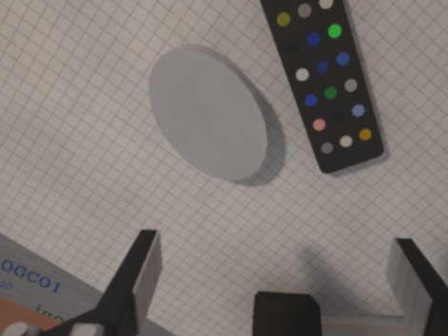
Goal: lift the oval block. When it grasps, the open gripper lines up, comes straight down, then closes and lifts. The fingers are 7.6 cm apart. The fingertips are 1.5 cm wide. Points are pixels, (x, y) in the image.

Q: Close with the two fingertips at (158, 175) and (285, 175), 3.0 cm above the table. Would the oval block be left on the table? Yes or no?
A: Yes
